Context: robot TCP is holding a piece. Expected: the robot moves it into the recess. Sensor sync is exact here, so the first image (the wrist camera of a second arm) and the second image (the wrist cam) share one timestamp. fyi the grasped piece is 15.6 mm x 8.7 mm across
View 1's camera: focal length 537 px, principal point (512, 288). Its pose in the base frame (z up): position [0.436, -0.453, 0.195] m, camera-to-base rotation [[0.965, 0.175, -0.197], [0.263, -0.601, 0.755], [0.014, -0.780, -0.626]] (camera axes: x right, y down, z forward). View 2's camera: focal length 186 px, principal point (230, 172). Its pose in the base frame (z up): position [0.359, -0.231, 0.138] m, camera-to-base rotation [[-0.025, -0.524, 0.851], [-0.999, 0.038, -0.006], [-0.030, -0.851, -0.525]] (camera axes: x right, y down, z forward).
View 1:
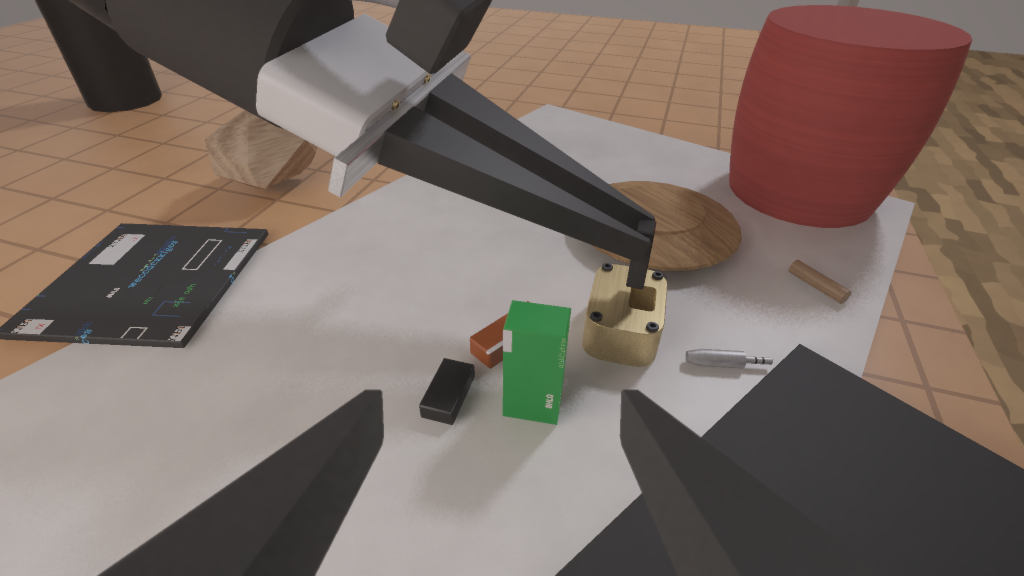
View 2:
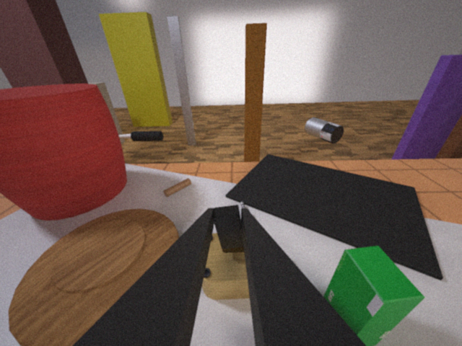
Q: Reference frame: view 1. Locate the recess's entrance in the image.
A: (642, 297)
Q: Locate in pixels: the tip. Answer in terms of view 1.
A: (635, 281)
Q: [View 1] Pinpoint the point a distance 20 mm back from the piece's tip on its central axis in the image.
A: (642, 245)
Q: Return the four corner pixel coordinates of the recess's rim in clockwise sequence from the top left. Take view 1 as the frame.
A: (631, 283), (657, 288), (654, 312), (627, 307)
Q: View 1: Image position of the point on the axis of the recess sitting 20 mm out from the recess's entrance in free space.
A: (649, 265)
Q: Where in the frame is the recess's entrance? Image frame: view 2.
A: (235, 244)
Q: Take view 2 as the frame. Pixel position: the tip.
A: (233, 243)
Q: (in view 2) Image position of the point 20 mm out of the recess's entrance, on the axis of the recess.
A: (235, 225)
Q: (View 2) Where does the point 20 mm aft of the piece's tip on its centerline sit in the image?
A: (228, 222)
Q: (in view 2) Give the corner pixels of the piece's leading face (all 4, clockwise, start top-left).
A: (223, 239), (243, 237), (243, 246), (222, 248)
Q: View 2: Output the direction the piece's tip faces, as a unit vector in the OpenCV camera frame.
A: [0.16, 0.84, 0.53]
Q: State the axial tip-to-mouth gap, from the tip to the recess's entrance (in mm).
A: 8
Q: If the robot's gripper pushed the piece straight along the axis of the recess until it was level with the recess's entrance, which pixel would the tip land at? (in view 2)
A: (233, 250)
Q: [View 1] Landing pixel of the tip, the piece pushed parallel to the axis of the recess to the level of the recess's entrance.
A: (633, 293)
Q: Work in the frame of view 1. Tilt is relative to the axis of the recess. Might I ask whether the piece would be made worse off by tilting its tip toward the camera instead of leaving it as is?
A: Yes
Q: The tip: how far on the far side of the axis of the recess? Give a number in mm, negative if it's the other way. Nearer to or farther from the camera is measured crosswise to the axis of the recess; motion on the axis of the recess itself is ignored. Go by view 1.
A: +2
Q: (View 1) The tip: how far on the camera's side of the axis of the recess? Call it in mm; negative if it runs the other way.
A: -2
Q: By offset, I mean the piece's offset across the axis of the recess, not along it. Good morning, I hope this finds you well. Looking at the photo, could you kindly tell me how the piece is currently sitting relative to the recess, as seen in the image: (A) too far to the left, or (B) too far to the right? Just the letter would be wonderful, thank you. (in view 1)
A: A
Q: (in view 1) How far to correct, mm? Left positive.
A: -5 mm
